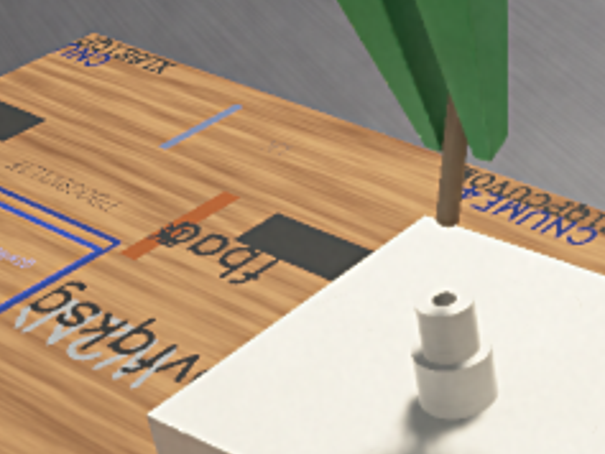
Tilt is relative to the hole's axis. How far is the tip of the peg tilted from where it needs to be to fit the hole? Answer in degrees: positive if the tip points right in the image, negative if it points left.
-12°
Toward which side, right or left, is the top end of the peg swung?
right
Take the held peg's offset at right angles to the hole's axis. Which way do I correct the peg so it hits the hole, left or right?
left
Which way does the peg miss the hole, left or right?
right
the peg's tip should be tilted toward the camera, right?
yes
